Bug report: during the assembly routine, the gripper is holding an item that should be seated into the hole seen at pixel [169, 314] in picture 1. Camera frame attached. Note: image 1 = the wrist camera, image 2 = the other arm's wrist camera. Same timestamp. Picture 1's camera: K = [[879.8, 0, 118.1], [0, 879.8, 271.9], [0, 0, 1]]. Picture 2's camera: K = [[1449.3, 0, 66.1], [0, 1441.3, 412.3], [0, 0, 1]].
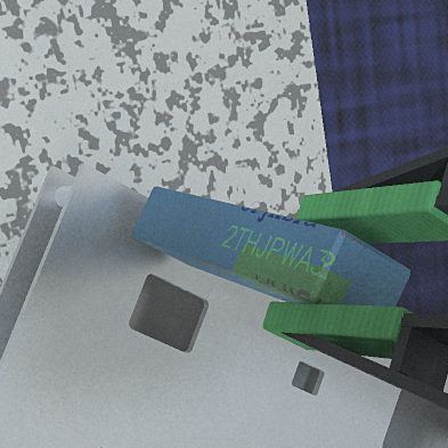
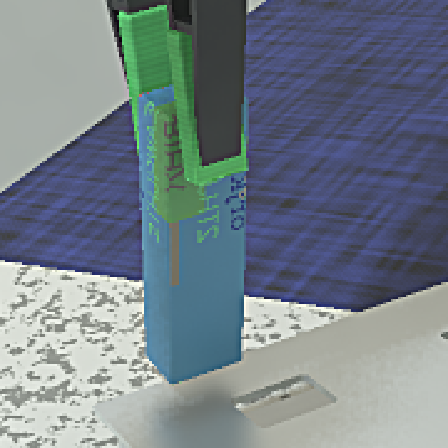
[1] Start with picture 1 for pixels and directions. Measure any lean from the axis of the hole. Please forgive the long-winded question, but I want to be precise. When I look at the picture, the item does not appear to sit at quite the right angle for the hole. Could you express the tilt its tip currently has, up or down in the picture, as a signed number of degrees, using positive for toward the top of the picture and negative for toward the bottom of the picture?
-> +7°

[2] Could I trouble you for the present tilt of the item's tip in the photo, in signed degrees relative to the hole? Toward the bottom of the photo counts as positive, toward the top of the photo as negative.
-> -7°

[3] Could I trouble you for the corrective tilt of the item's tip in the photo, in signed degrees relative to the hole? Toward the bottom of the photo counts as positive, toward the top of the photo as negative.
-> +7°

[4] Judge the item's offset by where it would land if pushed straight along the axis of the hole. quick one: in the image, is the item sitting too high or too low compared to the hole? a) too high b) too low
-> a

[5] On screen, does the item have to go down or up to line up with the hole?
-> Down

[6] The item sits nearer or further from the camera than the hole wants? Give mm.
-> Nearer, 6.4 mm.

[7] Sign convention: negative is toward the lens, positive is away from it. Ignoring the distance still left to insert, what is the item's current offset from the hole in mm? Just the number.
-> -6.4

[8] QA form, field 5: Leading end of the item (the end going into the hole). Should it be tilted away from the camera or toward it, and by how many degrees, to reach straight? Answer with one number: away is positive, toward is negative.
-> -2°
